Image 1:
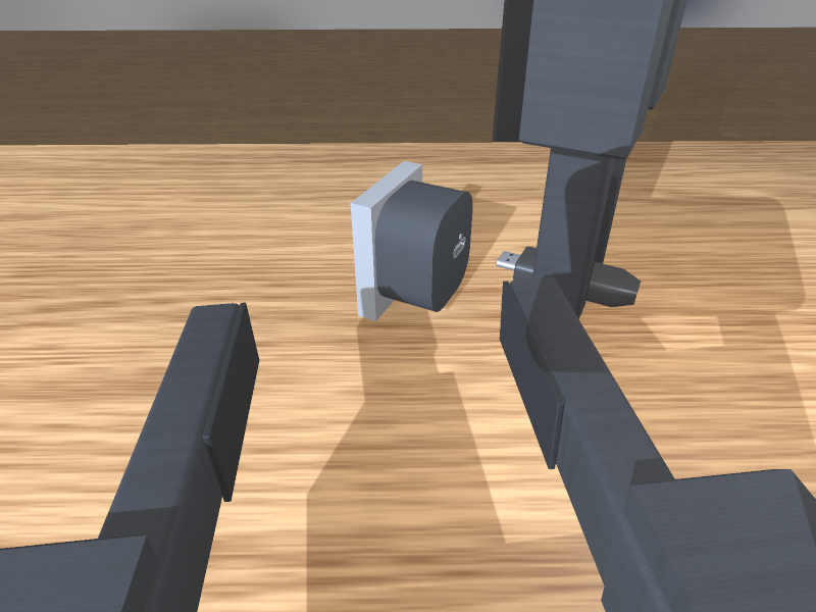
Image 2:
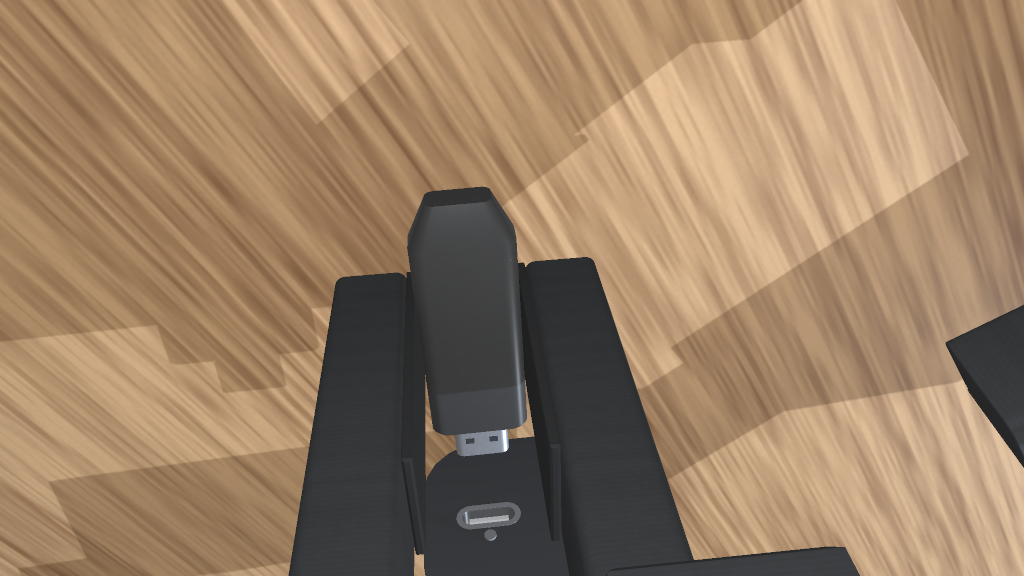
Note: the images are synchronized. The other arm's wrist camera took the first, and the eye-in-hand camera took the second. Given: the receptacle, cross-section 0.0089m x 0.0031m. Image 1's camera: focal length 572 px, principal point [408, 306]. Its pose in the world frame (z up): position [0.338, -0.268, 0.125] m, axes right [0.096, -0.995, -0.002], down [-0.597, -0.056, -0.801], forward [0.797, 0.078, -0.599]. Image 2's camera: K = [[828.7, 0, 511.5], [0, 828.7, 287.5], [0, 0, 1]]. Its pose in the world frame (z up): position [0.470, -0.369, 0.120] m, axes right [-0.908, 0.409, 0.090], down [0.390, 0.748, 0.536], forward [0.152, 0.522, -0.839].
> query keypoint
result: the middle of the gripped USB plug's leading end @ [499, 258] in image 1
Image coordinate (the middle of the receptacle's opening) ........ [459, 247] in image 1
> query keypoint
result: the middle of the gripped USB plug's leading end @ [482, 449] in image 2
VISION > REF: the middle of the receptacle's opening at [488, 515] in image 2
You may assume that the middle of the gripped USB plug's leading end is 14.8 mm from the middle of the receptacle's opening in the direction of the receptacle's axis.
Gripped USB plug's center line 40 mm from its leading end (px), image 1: [621, 288]
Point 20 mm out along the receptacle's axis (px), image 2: [479, 426]
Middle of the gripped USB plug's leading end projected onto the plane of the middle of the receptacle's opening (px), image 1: [459, 248]
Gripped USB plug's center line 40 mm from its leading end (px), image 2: [460, 228]
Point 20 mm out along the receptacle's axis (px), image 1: [514, 261]
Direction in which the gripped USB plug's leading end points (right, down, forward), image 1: [-0.89, -0.27, 0.36]
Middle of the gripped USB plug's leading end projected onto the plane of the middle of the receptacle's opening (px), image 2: [489, 514]
